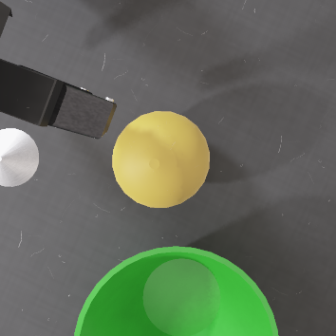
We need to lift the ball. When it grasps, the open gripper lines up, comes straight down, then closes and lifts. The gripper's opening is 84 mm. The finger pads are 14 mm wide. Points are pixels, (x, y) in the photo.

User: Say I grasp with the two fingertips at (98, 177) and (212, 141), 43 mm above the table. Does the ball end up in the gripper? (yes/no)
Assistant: yes
